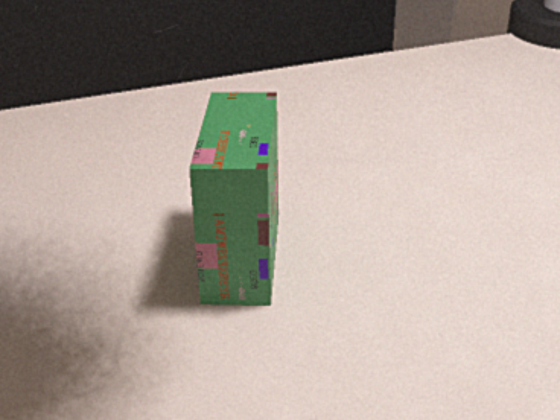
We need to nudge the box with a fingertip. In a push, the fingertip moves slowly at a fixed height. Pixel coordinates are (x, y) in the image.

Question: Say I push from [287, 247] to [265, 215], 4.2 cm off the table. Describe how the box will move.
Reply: It slides along with almost no turn.
